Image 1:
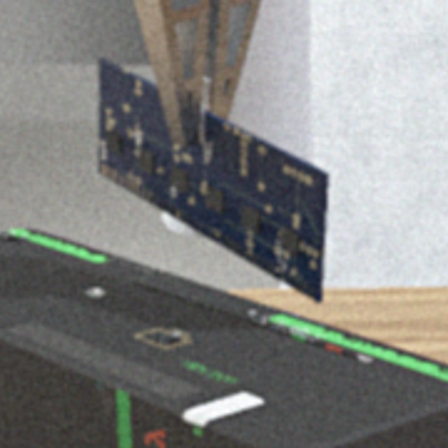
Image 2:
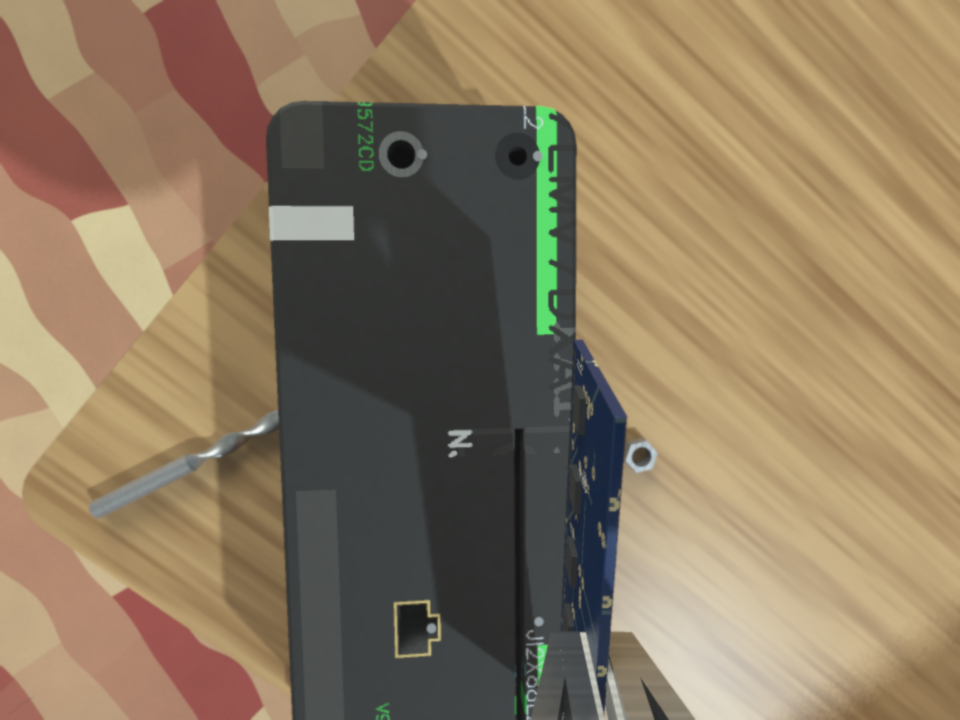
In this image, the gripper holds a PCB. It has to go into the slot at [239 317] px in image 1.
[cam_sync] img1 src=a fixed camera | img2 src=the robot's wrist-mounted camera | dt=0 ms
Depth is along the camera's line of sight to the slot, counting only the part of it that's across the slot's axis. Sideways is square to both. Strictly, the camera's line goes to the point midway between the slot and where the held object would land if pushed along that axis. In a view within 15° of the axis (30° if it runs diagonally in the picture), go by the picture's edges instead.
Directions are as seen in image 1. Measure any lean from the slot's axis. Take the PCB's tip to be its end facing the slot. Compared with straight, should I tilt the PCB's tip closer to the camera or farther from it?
Closer to the camera.
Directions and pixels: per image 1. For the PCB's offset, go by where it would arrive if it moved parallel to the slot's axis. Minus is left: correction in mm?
9 mm
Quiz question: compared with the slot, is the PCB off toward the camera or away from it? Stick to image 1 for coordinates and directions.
Away from it
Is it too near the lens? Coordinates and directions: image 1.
No
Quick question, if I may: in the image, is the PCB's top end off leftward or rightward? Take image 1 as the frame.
It is off 3.1° rightward.
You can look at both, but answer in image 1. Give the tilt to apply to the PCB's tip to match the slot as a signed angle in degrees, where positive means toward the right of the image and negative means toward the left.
+3.1°
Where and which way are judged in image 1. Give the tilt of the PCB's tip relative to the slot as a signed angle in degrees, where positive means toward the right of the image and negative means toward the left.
-3.1°
